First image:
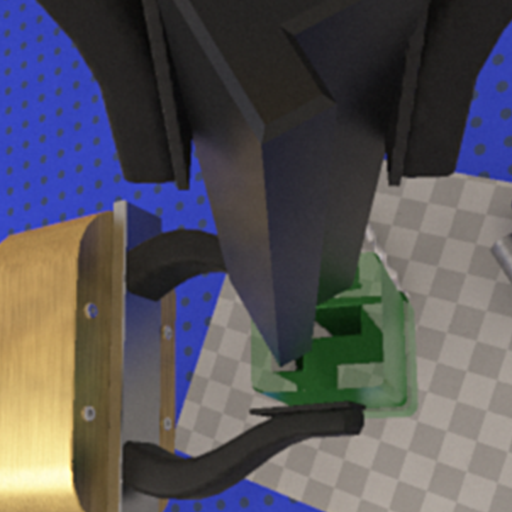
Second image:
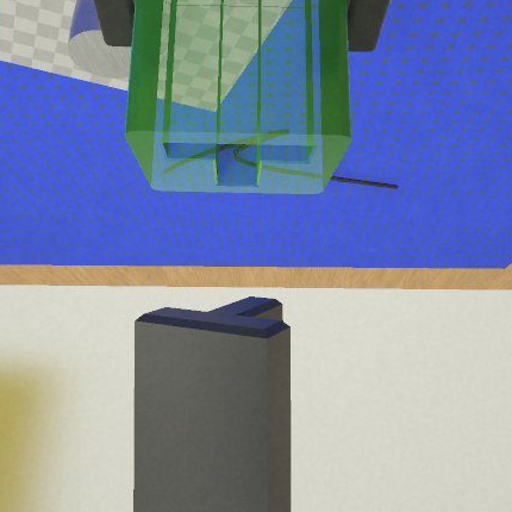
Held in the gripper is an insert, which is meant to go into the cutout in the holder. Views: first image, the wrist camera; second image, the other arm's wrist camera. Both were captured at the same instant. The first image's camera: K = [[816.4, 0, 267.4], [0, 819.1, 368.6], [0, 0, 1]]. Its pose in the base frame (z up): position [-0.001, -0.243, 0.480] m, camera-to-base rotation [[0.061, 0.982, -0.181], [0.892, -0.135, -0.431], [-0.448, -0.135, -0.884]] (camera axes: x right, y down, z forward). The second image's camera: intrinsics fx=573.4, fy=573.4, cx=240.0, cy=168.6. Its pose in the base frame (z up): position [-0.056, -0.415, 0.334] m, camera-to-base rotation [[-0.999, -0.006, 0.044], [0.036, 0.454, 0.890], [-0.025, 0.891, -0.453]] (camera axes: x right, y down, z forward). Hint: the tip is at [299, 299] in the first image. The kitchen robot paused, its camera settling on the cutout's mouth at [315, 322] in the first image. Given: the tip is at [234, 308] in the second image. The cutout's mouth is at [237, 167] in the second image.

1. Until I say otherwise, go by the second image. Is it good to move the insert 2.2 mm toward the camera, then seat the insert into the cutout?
Not yet. Swing the insert's tail end 15° toward the camera, pivoting on its tip. Roll it 29° clockwise, as seen from its tail end. Then make that move, and push it straight in.
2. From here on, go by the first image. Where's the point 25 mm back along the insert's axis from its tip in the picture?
[300, 266]
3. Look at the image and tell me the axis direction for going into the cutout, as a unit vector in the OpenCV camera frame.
[0.29, 0.16, 0.94]
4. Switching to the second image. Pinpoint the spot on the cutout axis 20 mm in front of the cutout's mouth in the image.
[235, 279]
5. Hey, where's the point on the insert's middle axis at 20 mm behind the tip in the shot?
[234, 426]
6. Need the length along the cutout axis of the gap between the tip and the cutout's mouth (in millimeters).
24.6
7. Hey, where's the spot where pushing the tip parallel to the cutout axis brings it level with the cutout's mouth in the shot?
[237, 171]
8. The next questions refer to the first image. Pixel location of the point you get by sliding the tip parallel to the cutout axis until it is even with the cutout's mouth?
[323, 322]
